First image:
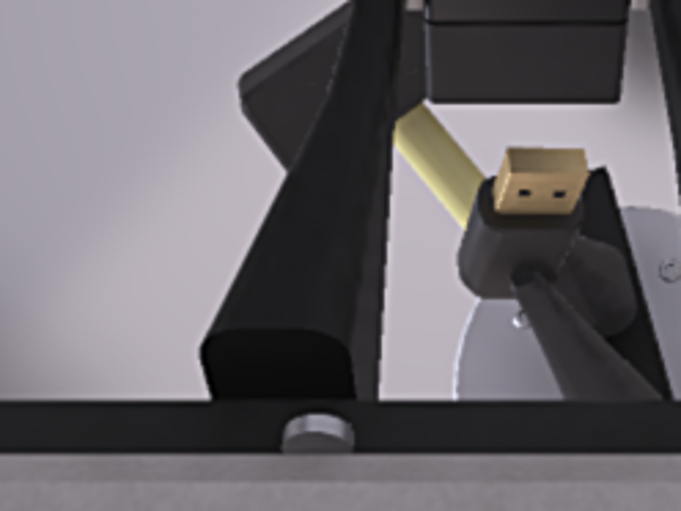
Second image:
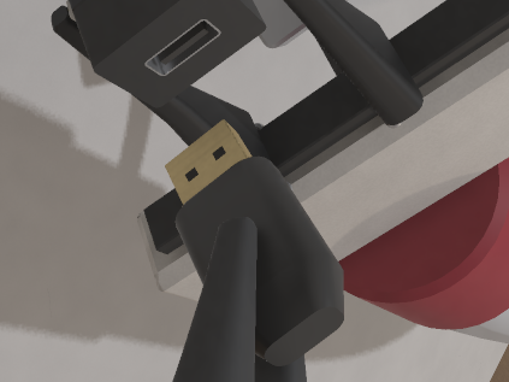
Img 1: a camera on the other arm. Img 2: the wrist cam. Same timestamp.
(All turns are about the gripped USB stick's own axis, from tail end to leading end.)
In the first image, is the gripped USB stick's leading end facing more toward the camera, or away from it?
Toward

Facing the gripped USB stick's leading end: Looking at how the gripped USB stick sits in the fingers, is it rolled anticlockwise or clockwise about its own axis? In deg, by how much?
5° clockwise

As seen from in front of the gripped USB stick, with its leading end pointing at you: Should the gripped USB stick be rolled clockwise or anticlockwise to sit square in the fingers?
Anticlockwise
